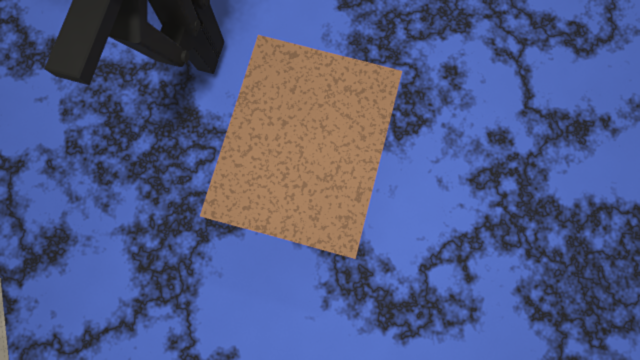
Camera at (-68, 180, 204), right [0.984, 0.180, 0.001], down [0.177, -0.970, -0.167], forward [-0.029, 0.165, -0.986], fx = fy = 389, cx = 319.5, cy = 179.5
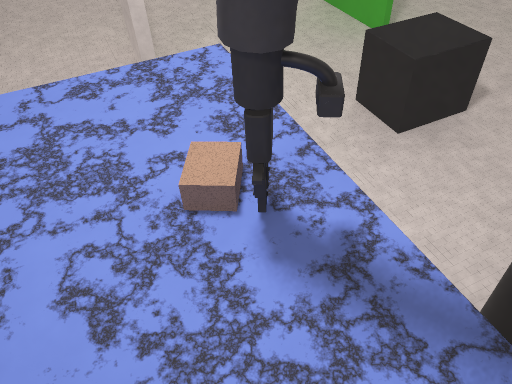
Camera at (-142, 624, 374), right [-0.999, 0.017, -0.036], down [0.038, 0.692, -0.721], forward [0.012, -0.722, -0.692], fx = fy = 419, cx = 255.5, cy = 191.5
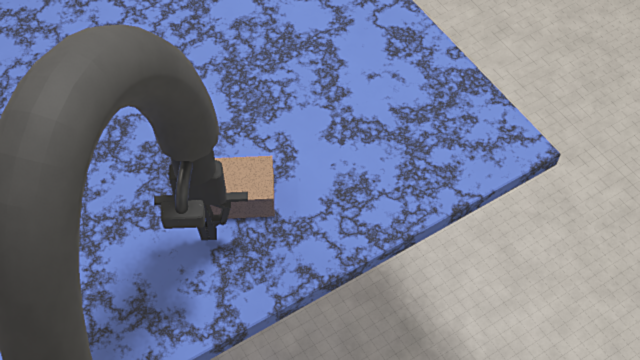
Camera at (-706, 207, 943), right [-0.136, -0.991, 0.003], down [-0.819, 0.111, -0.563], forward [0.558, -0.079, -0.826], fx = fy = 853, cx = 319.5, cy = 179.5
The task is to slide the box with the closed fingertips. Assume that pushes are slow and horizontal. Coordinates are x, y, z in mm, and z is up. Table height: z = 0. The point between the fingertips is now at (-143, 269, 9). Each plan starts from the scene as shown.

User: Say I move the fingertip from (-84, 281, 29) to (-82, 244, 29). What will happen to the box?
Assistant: It slides along with almost no turn.

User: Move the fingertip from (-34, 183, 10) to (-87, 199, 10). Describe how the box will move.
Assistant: It slides, and turns clockwise by about 25° (seen from above).

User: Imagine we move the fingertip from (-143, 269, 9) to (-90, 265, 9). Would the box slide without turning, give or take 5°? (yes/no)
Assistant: no

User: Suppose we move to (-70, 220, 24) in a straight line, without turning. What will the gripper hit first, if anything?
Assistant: The box

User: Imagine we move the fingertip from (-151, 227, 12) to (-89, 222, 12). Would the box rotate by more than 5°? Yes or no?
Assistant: No

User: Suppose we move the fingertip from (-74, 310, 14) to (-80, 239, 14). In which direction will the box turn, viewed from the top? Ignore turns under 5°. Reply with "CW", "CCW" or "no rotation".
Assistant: no rotation
